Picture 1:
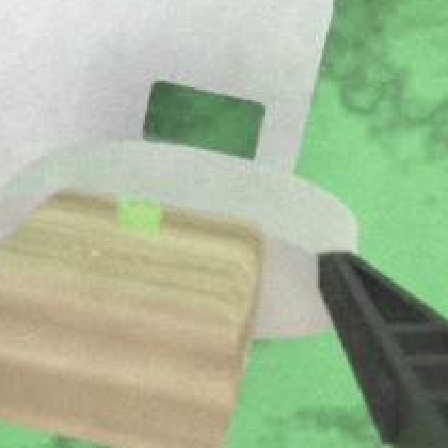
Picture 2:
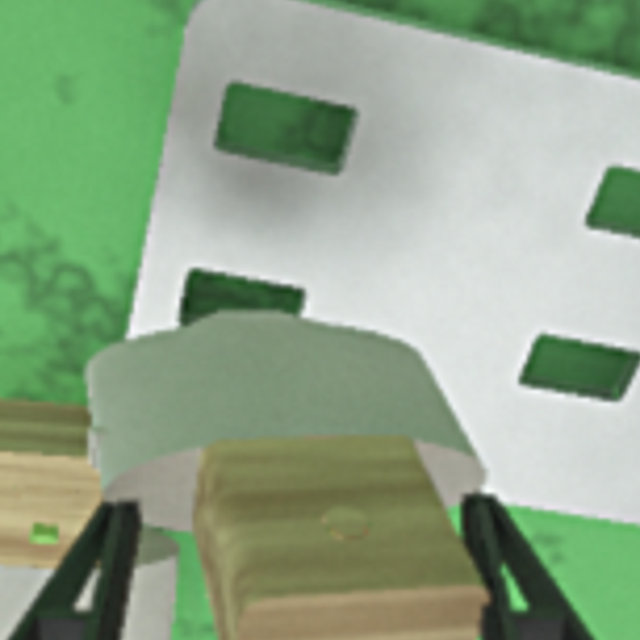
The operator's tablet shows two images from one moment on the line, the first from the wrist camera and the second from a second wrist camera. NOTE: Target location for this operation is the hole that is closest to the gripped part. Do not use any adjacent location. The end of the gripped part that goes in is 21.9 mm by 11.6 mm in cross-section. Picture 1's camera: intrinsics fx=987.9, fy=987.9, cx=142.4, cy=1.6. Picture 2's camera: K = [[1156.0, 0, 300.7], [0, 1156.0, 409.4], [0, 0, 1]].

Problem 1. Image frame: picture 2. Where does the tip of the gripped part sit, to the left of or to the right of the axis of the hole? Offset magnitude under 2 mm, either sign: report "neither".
neither

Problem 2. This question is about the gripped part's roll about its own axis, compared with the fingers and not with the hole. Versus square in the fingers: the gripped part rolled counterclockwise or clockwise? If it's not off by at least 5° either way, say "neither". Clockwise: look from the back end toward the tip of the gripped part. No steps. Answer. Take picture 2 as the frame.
Clockwise

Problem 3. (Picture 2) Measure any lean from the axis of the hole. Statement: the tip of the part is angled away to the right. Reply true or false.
false

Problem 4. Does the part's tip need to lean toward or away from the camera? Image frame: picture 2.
It needs to lean away from the camera.

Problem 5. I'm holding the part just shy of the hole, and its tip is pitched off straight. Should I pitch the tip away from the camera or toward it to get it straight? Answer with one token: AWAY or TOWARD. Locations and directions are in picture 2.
AWAY

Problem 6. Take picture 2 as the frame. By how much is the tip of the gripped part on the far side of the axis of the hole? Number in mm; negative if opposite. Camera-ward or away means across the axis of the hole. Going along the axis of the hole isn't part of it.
-6.1

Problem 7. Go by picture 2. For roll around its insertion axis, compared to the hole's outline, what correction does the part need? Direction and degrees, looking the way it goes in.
Clockwise 6°

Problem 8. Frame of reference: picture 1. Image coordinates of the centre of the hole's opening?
(203, 122)

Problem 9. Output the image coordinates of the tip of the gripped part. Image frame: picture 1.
(201, 177)

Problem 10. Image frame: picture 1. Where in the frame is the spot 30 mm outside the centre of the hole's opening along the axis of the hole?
(203, 168)

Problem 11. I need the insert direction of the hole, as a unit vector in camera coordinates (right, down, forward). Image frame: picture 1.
[0.06, -0.14, 0.99]

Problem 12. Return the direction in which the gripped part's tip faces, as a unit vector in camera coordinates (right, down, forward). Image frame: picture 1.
[0.22, -0.11, 0.97]

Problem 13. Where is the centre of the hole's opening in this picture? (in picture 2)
(242, 306)

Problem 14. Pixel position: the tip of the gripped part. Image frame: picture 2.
(246, 323)

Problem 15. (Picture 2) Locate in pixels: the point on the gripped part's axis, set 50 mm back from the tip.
(313, 515)

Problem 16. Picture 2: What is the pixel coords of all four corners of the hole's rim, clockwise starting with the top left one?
(187, 265), (310, 288), (293, 345), (175, 324)

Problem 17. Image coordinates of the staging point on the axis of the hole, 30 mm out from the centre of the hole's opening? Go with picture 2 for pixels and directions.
(245, 398)

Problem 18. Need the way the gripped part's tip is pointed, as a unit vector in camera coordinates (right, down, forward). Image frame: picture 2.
[-0.22, -0.59, 0.78]

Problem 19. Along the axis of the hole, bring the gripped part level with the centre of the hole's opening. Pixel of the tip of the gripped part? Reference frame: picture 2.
(244, 278)

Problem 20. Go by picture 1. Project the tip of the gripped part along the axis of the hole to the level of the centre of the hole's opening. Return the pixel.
(200, 152)

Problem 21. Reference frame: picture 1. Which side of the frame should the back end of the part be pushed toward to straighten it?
Right

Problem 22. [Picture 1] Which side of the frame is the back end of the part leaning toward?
Left
